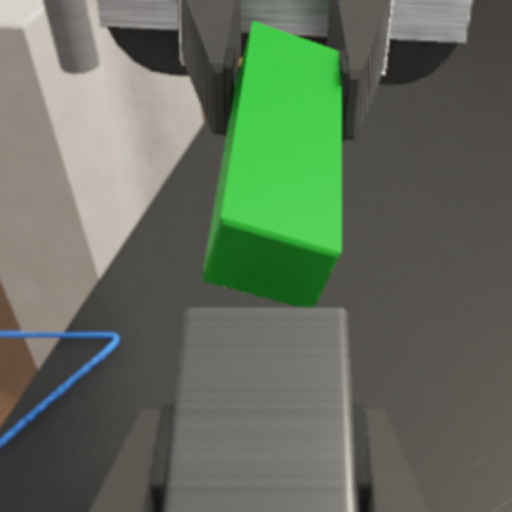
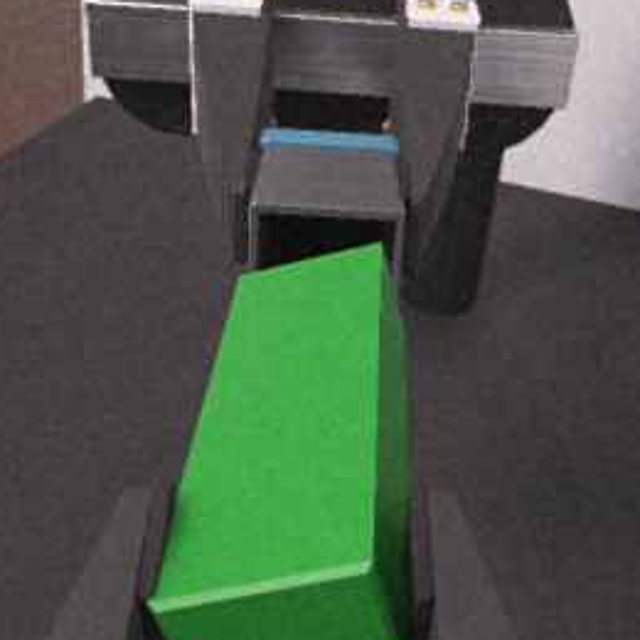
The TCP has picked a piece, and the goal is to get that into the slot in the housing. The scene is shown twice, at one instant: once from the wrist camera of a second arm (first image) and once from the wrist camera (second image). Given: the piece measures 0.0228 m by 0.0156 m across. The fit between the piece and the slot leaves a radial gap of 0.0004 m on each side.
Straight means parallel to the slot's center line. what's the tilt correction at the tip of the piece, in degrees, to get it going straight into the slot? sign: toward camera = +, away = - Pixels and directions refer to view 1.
-4°
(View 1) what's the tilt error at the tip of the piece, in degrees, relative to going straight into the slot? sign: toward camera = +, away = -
+4°
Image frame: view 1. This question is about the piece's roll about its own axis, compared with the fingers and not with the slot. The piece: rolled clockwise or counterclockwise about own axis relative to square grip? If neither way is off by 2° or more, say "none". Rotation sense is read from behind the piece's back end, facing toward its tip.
counterclockwise
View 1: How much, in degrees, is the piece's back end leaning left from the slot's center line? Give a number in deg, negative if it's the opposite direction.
-2
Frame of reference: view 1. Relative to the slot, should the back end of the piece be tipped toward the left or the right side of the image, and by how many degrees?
Toward the left side, 2 degrees
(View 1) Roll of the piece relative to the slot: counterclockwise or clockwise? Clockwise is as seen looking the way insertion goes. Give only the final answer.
counterclockwise
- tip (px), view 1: (269, 269)
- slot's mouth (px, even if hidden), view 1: (267, 345)
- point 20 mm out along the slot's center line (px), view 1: (269, 265)
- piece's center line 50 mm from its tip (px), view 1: (282, 128)
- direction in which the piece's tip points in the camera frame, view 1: [-0.04, 0.77, -0.63]
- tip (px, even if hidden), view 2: (323, 302)
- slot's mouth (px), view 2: (325, 263)
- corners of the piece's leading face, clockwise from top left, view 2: (246, 277), (378, 246), (399, 327), (273, 355)
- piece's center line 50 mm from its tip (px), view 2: (302, 476)
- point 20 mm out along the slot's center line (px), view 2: (323, 304)
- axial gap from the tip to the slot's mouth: 19.0 mm
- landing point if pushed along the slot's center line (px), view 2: (325, 263)
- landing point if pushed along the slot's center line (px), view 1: (267, 345)
